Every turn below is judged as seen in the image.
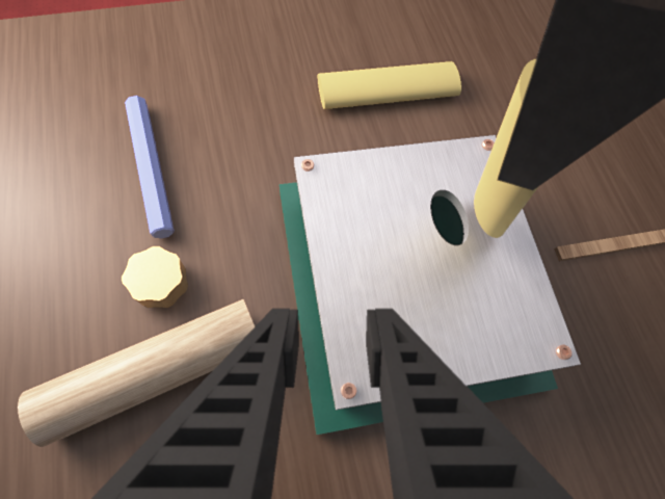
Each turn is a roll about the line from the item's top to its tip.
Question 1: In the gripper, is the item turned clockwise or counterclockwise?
counterclockwise

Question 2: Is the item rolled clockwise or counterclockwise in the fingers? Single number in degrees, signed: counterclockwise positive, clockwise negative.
31
